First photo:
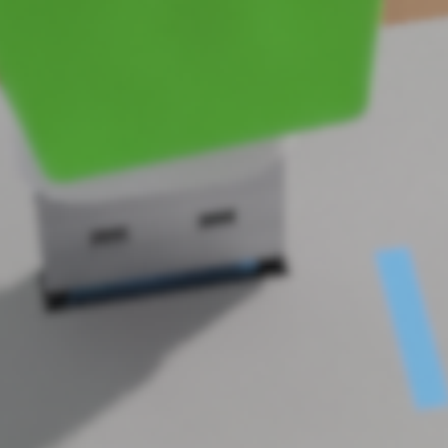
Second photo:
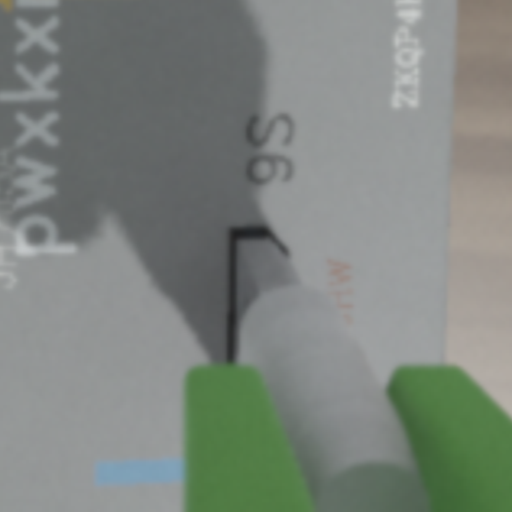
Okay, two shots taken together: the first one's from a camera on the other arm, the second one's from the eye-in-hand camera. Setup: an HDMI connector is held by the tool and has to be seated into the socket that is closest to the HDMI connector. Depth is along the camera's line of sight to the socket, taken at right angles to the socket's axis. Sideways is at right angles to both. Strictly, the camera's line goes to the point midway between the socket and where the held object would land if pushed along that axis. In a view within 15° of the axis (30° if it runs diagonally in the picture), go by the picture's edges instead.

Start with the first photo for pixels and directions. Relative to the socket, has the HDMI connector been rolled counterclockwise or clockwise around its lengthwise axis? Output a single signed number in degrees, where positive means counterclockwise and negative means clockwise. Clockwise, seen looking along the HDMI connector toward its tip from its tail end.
0

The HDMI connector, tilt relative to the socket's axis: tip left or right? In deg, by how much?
0°

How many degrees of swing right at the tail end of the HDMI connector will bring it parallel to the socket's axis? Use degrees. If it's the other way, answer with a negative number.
0

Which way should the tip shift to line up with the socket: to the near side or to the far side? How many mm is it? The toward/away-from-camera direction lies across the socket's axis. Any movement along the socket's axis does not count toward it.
0.0 mm
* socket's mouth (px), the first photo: (160,261)
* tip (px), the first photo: (159,244)
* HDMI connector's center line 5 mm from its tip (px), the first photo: (156,187)
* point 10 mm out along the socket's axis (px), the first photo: (154,146)
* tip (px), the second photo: (262,320)
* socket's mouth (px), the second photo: (258,311)
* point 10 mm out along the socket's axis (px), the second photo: (288,380)
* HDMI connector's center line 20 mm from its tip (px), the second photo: (330,479)
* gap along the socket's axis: 1.6 mm
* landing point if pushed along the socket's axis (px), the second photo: (258,310)
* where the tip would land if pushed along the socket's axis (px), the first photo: (160,261)
